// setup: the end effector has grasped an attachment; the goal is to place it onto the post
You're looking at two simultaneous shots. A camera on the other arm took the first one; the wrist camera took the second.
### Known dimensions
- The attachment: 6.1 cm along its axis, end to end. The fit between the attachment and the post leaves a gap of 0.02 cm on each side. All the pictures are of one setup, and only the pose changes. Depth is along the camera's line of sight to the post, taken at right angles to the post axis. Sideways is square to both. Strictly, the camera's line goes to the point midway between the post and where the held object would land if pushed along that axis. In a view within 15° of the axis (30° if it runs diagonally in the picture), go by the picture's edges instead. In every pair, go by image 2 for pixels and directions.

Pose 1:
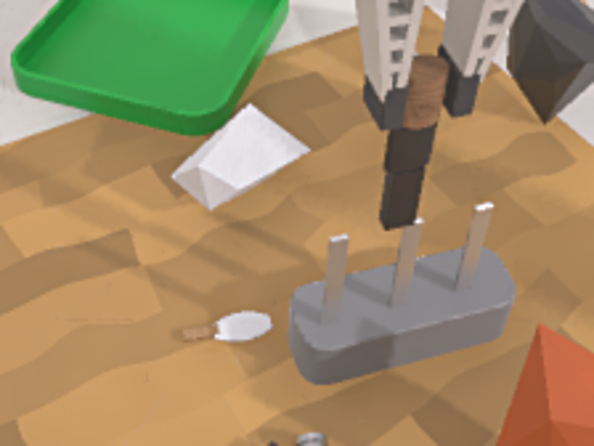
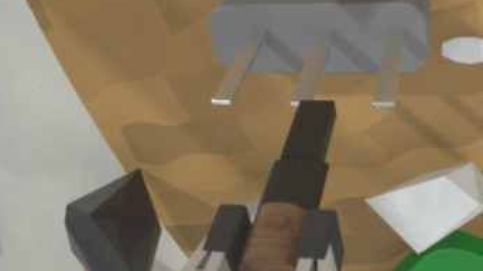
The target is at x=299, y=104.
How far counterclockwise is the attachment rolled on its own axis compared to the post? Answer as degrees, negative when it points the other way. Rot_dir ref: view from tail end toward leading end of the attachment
0

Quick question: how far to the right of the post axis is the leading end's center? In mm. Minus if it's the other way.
5

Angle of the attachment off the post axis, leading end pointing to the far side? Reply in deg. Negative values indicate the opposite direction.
0

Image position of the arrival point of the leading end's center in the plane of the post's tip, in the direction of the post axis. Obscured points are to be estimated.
x=318, y=106

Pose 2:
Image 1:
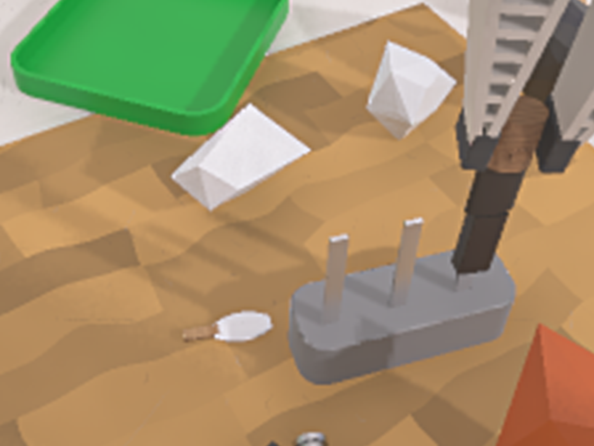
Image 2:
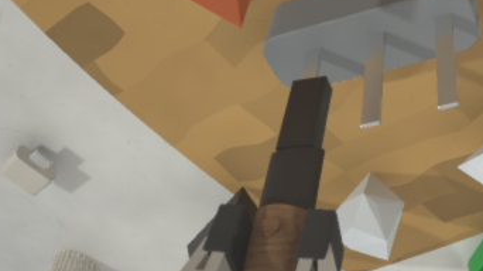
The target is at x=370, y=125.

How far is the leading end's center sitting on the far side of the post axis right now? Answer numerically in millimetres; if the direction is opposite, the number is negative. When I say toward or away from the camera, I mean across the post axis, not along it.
-17

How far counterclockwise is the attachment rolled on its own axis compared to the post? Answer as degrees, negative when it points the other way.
-5

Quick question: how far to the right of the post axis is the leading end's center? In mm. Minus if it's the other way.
-18

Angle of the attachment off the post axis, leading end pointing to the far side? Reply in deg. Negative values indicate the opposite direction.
-1

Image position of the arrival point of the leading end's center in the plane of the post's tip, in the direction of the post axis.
x=314, y=78

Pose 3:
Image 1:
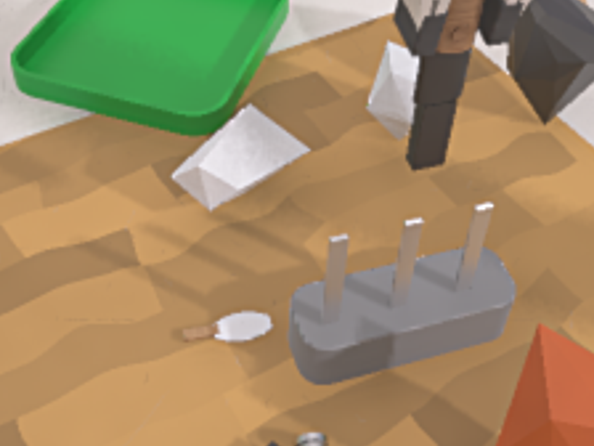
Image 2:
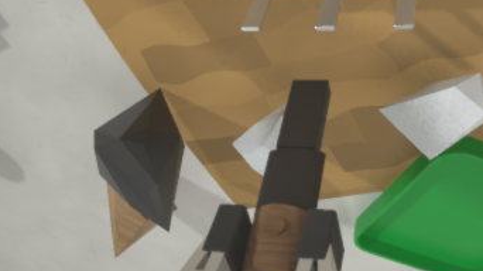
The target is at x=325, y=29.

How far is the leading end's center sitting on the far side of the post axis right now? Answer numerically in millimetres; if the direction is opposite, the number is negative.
0

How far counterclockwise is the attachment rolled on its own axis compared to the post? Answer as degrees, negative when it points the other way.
0

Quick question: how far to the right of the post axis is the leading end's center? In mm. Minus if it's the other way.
0

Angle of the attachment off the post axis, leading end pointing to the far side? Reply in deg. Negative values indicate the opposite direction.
0

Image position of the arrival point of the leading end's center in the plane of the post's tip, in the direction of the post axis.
x=325, y=29
